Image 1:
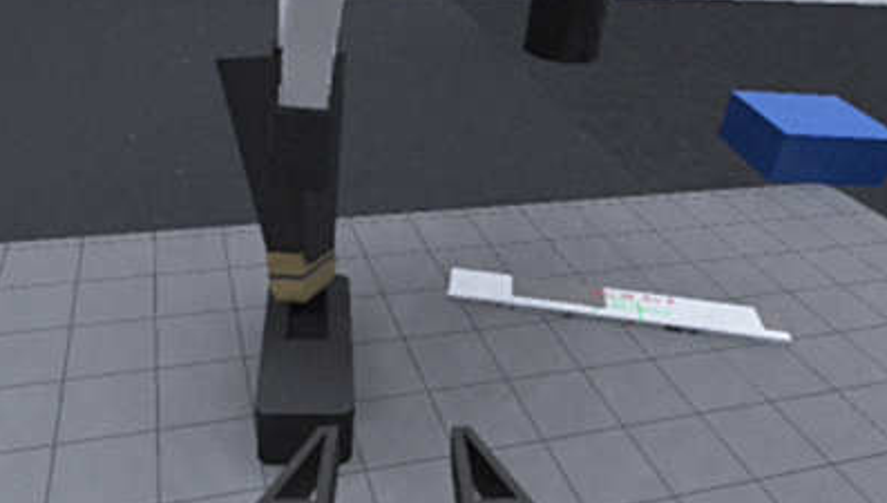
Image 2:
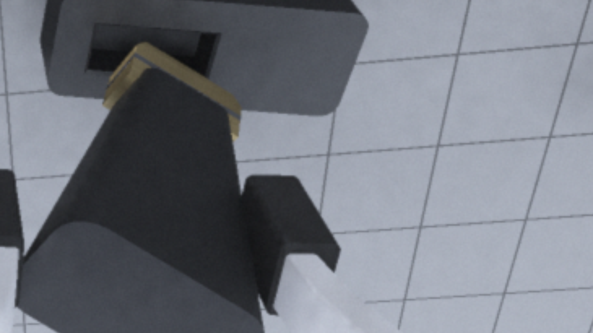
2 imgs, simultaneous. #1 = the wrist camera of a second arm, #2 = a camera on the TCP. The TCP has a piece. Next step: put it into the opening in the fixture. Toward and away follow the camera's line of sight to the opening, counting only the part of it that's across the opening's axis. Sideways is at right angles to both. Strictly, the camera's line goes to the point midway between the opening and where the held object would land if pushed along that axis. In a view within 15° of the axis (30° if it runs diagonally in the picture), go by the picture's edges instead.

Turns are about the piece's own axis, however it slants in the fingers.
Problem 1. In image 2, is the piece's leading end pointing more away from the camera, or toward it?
Away
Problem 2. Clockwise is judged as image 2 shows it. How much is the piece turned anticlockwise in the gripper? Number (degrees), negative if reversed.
-24.7
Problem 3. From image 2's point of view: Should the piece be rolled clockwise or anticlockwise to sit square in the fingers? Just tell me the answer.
Anticlockwise
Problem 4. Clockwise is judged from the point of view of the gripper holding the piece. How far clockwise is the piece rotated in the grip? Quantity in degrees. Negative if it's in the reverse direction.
24.7
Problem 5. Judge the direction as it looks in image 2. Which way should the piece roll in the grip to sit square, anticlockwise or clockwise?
Anticlockwise
